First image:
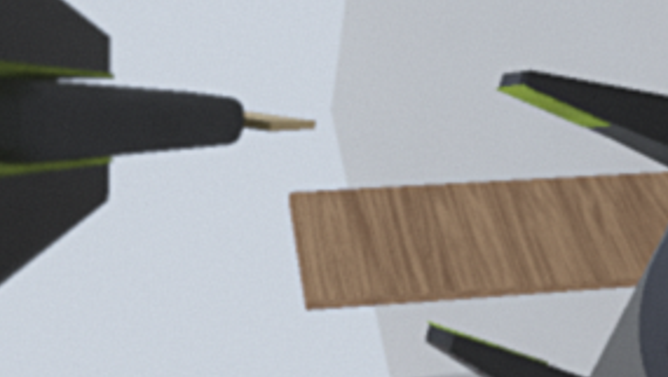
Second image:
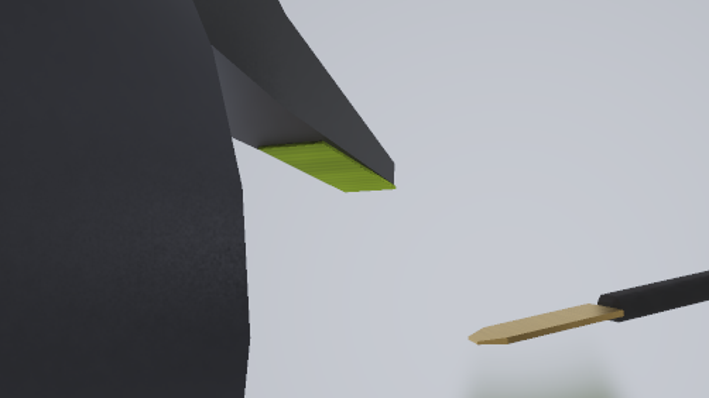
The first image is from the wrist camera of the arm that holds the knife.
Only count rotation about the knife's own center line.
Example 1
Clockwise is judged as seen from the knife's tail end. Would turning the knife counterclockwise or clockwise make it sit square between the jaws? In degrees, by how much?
8° counterclockwise

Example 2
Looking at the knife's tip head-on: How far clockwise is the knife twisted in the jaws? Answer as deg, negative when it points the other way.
-8

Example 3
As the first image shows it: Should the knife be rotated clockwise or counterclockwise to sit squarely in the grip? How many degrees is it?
8° counterclockwise

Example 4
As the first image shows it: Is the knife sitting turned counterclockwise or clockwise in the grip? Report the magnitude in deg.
8° clockwise
